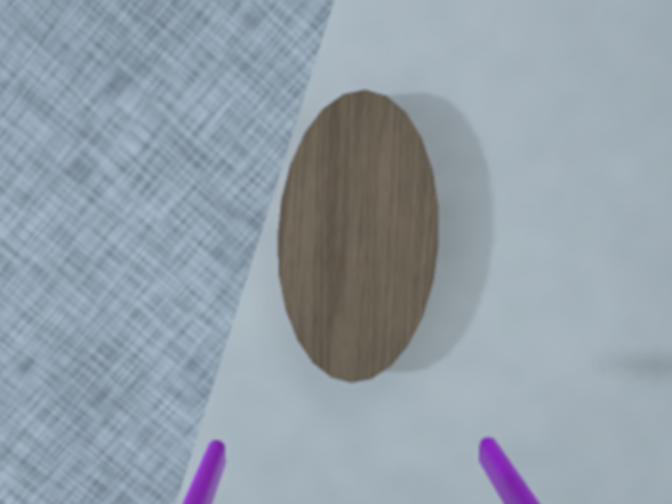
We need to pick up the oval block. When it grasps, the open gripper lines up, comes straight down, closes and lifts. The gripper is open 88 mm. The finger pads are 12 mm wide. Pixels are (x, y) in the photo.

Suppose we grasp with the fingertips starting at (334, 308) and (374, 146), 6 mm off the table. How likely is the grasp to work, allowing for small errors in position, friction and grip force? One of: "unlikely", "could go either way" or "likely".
unlikely
